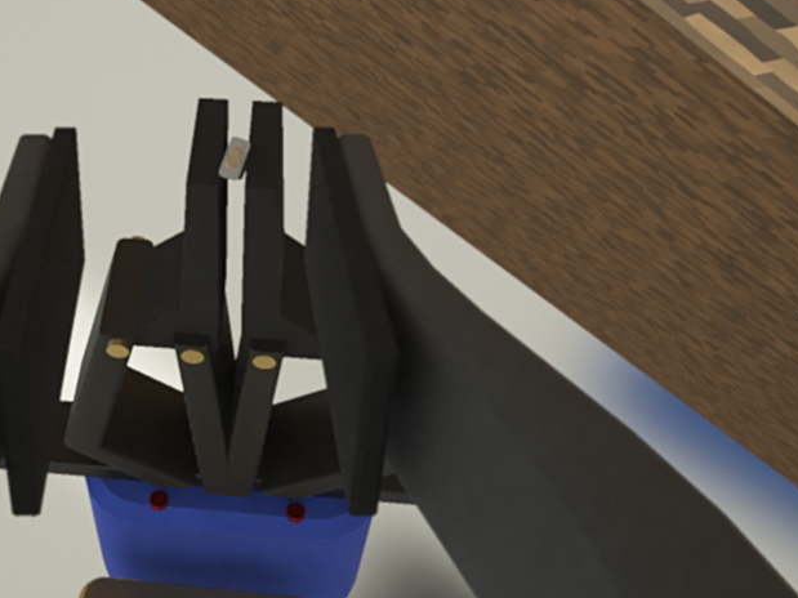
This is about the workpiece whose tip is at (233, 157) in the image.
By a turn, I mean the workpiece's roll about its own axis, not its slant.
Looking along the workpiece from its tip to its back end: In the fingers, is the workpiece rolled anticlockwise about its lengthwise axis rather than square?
no
